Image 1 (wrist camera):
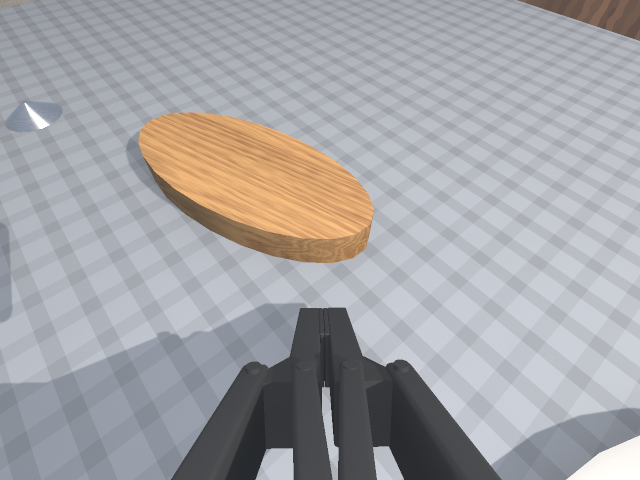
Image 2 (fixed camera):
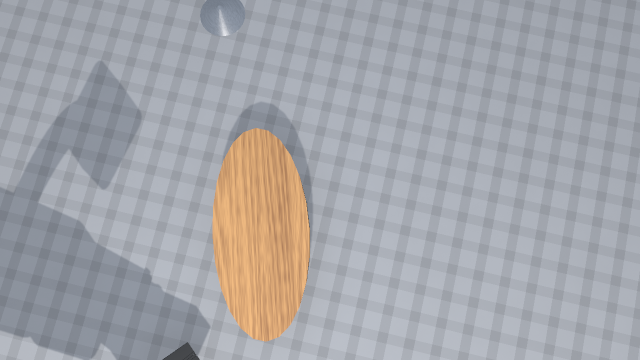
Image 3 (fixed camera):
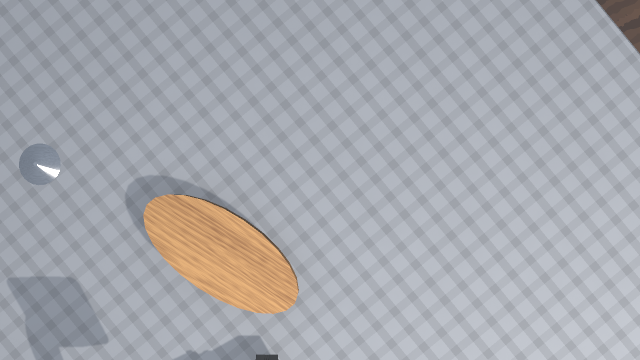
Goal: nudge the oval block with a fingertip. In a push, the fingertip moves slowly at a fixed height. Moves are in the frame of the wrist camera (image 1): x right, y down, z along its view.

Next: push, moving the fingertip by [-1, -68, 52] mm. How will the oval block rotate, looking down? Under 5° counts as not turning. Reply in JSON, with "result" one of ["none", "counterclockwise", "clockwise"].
{"result": "counterclockwise"}

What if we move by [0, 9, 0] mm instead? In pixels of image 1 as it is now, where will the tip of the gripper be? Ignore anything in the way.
[323, 351]

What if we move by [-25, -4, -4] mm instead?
[265, 324]

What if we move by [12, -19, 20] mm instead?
[347, 283]
